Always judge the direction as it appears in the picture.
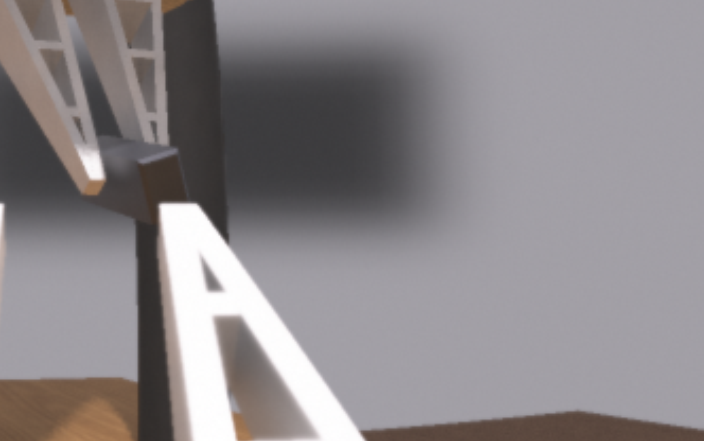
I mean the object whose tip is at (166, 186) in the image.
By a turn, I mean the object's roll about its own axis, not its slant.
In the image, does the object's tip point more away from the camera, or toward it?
Toward
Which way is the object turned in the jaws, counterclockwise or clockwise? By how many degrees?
Counterclockwise, 20°
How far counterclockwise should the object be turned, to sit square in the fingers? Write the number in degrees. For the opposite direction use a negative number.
-20
